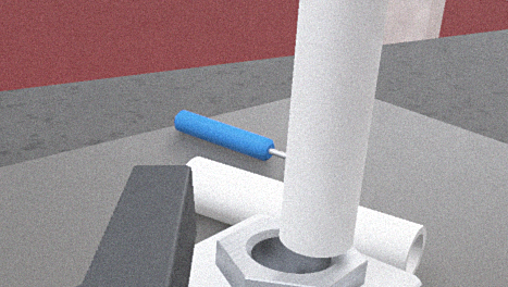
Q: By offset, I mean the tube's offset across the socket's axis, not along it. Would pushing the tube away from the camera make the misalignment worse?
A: Yes
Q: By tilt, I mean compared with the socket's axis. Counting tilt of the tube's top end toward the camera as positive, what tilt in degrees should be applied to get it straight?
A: -4°
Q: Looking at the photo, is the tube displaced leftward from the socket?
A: No
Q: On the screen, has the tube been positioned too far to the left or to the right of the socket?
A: It has been positioned too far to the right.
